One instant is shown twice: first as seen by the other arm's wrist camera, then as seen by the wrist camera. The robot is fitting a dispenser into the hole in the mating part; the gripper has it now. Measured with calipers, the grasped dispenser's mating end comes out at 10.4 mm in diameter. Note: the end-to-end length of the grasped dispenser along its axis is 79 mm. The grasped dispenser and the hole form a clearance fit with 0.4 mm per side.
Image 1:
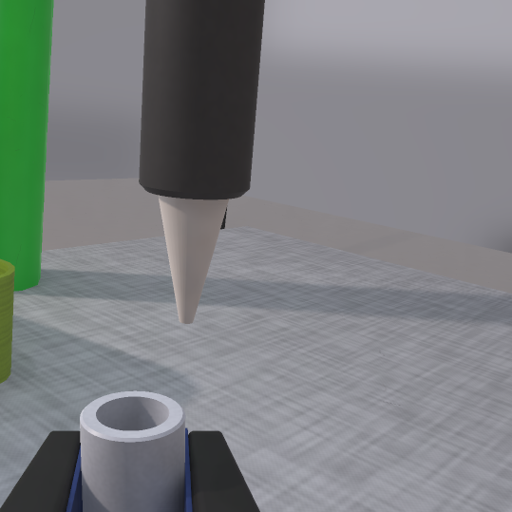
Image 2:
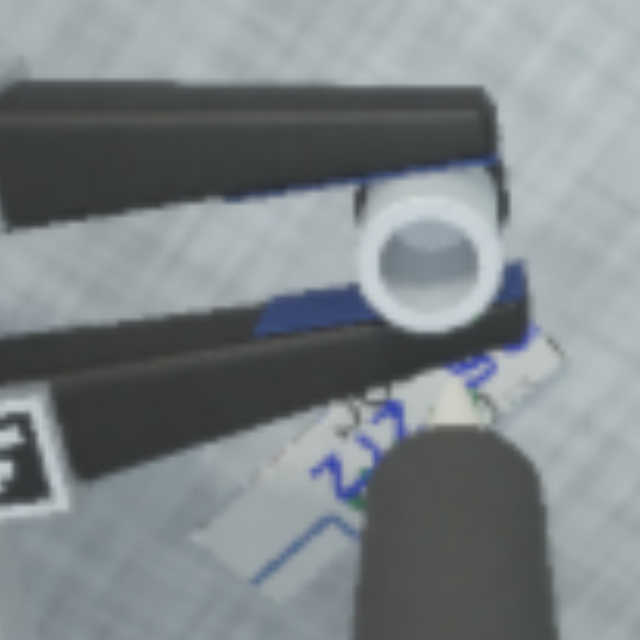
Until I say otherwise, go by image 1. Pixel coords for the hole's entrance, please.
(132, 412)
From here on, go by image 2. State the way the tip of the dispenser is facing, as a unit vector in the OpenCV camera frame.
[0.00, -0.29, 0.96]
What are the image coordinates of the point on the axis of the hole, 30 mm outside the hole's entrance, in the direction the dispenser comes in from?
(423, 388)
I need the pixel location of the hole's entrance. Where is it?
(428, 266)
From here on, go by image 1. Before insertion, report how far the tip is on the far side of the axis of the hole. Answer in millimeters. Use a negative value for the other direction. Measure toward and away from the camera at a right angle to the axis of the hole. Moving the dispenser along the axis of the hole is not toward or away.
1.3
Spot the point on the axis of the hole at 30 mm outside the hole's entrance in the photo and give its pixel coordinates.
(130, 218)
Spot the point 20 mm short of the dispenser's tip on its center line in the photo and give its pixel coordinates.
(194, 187)
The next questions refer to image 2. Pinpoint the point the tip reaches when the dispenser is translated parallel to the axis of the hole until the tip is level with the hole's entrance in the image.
(454, 330)
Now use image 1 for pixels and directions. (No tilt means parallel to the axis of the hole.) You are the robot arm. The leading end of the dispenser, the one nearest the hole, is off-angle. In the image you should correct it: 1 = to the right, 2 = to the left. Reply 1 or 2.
1
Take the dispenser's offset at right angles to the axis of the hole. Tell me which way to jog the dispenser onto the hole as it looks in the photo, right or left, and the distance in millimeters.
Left, 8.1 millimeters
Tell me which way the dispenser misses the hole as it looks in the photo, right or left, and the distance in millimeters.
Right, 8.1 millimeters
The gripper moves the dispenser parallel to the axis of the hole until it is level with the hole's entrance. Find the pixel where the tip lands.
(185, 408)
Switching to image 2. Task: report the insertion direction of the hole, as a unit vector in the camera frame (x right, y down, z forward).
[0.00, -0.24, 0.97]
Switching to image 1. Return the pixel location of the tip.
(186, 321)
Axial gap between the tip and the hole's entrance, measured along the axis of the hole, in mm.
14.1 mm
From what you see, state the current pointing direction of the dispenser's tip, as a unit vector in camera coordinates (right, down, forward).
[-0.05, 0.97, 0.24]
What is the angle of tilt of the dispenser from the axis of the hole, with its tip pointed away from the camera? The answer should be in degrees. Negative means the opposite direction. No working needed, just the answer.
1
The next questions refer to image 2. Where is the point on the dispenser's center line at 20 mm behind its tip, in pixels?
(454, 499)
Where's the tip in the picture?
(454, 387)
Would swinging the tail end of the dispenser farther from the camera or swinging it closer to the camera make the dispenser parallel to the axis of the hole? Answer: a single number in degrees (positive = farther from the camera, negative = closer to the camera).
-3
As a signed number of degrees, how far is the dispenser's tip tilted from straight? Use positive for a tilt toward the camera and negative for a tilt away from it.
+3°
